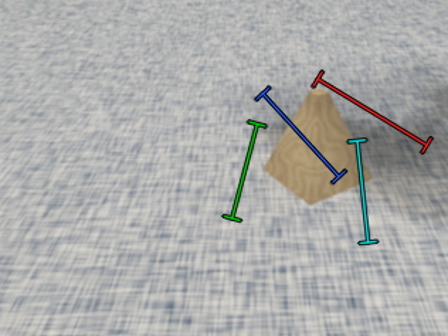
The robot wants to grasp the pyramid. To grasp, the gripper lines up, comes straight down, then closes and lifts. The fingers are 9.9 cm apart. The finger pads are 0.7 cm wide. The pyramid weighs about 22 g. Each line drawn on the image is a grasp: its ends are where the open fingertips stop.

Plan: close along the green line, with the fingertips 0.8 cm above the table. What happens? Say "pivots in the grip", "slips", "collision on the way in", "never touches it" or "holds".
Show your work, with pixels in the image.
Open fingertips: [232, 218] and [257, 124]
Way in: clear.
Between the pads: nothing. They close 0.9 cm to the side of it.
Answer: never touches it
